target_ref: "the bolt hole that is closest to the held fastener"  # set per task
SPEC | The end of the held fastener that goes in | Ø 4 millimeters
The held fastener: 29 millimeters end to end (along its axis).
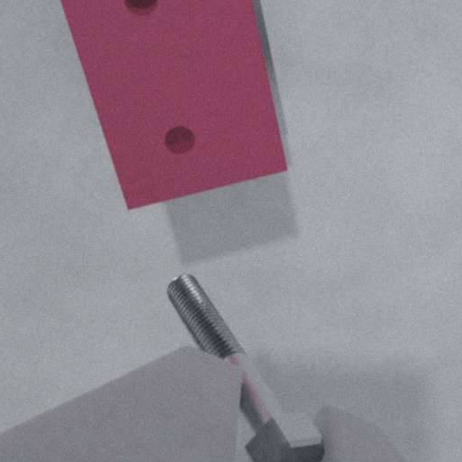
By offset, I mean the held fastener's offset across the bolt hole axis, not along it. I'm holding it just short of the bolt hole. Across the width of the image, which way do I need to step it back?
To the right.
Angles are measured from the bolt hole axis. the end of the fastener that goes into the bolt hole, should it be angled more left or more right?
right
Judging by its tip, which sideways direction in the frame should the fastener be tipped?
Right
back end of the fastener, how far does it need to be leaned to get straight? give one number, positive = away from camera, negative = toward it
-2.9°
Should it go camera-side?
Yes.
